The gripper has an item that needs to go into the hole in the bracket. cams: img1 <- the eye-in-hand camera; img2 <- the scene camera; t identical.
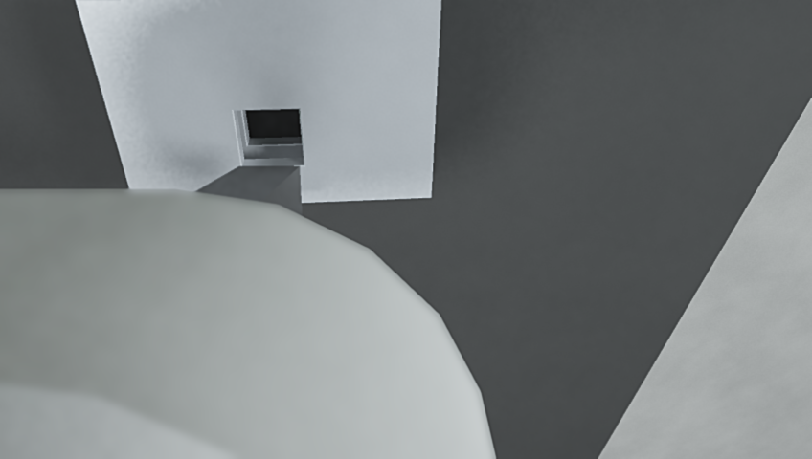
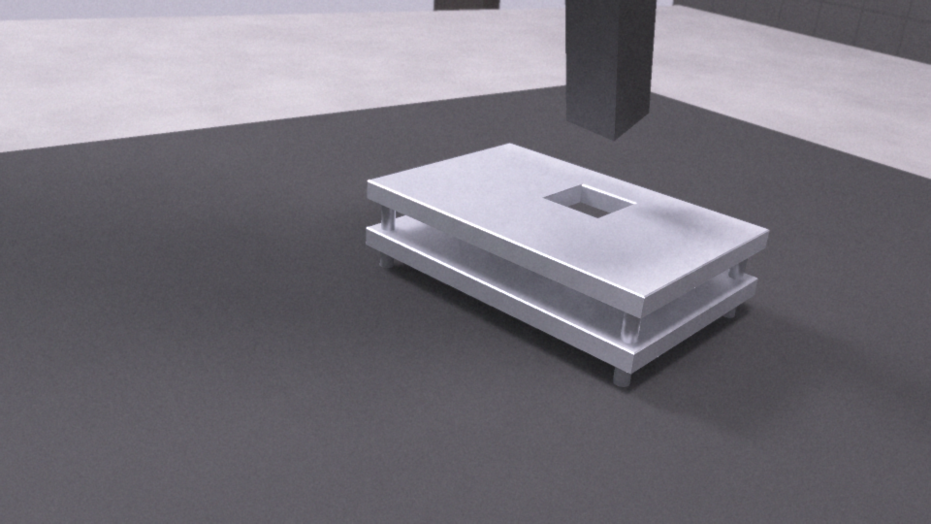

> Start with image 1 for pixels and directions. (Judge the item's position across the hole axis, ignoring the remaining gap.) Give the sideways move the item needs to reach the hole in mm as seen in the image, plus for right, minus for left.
-3.5 mm
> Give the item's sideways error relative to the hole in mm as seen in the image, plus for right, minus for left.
+3.5 mm
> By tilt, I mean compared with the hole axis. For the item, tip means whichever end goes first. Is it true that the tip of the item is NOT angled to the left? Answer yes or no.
yes
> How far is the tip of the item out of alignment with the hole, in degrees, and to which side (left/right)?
11 degrees, right
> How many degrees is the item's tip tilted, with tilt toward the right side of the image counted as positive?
11°
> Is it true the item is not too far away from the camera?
No
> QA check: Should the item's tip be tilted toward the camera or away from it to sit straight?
The tip should be tilted 18° toward the camera.
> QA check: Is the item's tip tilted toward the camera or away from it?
The tip is tilted 18° away from the camera.
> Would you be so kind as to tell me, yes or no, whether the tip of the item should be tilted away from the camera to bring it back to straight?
No
